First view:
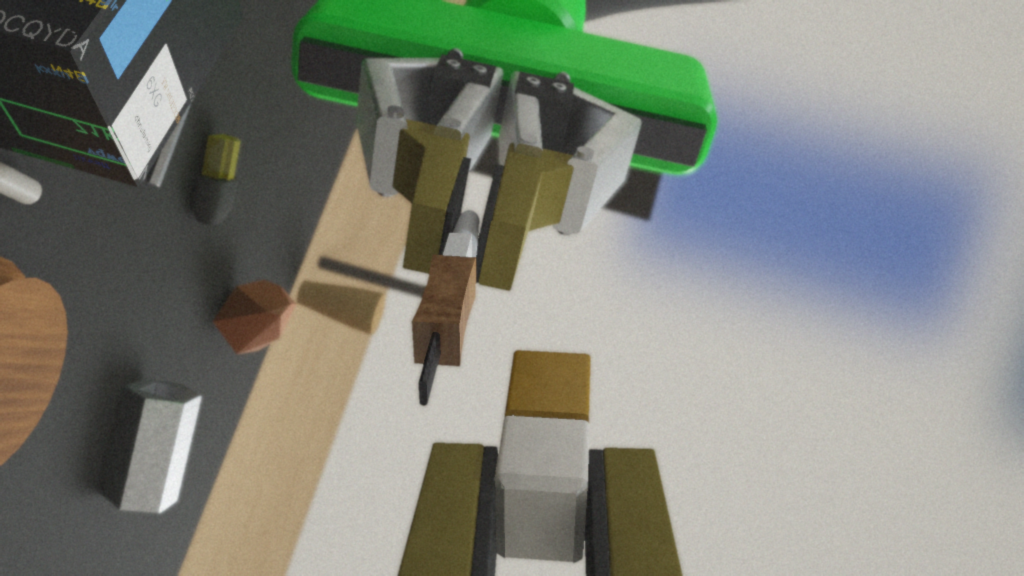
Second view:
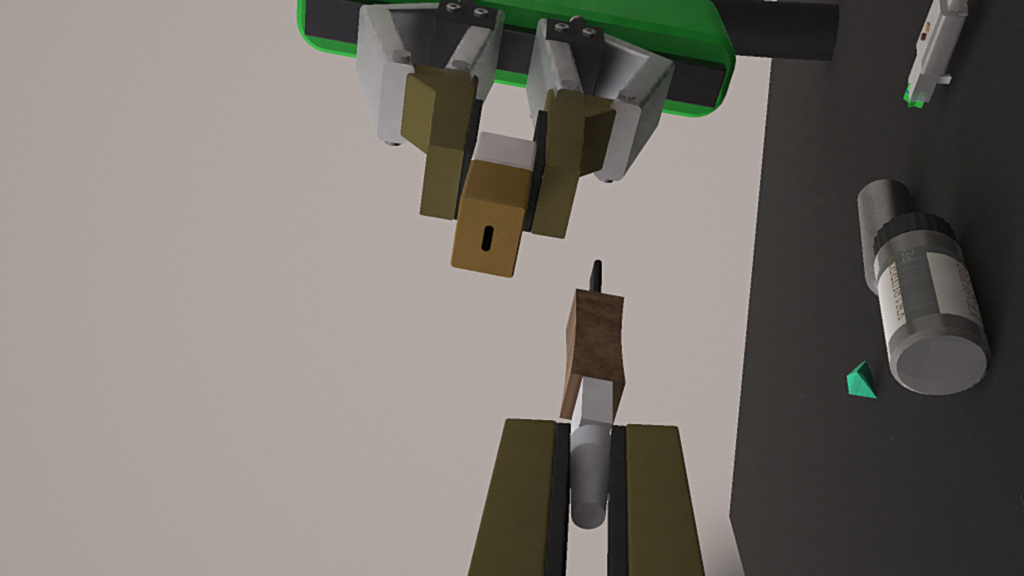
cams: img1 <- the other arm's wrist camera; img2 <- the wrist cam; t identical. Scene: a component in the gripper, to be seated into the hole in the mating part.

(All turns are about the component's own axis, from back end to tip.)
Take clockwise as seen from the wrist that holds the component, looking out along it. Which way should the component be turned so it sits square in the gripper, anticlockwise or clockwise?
Anticlockwise
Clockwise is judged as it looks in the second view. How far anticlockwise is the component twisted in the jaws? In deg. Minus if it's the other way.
-10.2
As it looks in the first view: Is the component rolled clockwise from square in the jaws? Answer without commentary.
No
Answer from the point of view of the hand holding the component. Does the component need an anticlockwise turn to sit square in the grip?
Yes
